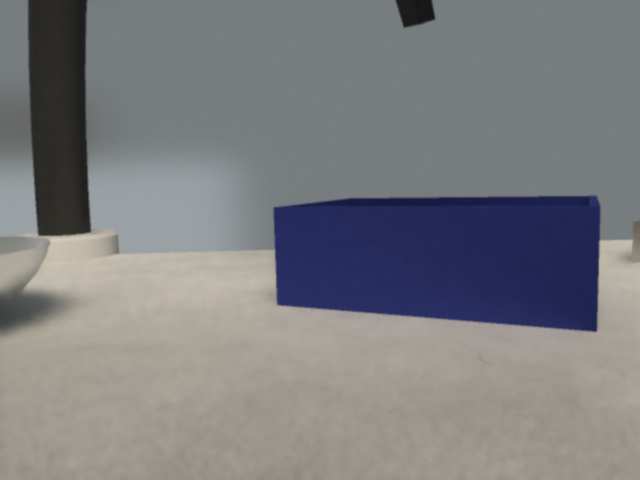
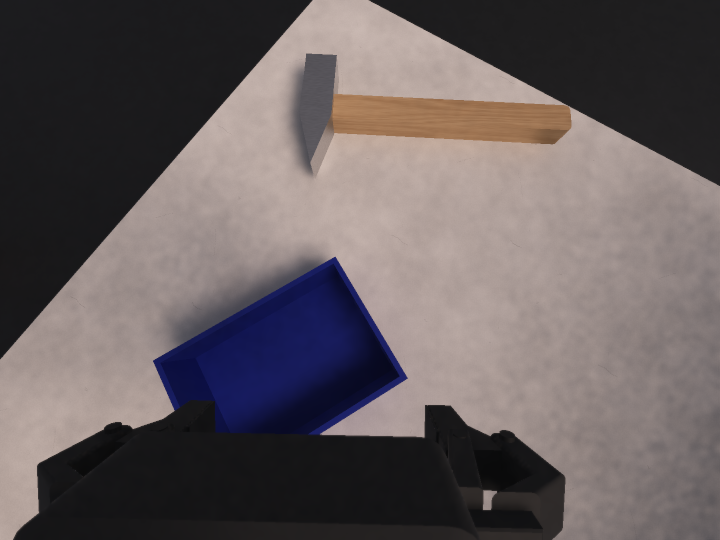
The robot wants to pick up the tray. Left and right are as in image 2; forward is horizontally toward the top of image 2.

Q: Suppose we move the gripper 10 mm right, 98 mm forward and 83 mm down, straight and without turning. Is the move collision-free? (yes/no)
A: yes

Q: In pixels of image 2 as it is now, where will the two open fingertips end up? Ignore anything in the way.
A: (294, 242) and (410, 243)

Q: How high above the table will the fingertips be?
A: 57 mm
